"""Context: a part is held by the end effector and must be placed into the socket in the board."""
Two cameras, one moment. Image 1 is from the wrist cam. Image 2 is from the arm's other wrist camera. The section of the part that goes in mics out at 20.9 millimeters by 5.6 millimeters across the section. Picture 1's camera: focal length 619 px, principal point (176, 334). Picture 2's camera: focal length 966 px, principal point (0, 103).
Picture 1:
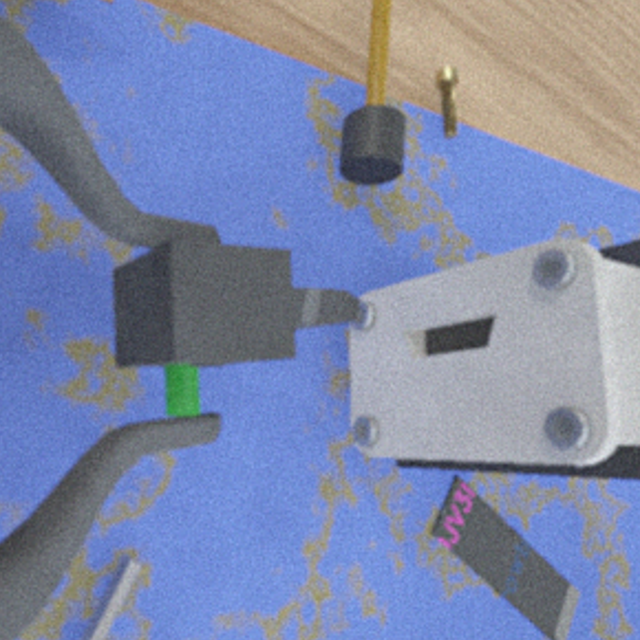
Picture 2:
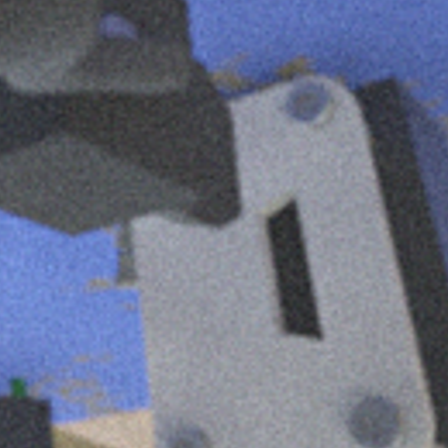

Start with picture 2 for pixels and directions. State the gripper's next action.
Swing the part's rear end 6.3° right, pivoting on its leading end. Roll it 3.3° counterclockwise, as seen from its rear end. Shift the part 2.7 mm left and 6.2 mm down in the image. Then push it straight in.
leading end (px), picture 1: (336, 314)
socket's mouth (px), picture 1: (446, 337)
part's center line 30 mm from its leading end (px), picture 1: (194, 311)
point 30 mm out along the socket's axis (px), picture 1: (322, 318)
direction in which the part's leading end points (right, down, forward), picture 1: [0.89, 0.00, 0.45]
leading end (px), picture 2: (225, 167)
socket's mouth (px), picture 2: (286, 265)
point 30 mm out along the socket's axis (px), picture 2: (176, 200)
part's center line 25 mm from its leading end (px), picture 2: (92, 99)
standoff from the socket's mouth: 21.8 mm
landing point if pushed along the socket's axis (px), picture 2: (299, 218)
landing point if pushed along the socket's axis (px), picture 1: (421, 327)
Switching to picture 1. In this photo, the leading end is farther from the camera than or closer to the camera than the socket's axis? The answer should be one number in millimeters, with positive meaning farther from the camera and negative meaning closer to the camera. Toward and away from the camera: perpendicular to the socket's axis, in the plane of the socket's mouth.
+6.6
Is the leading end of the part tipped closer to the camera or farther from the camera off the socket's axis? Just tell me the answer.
farther
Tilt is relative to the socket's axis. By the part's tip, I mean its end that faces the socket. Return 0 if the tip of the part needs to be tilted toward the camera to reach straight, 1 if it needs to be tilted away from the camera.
0
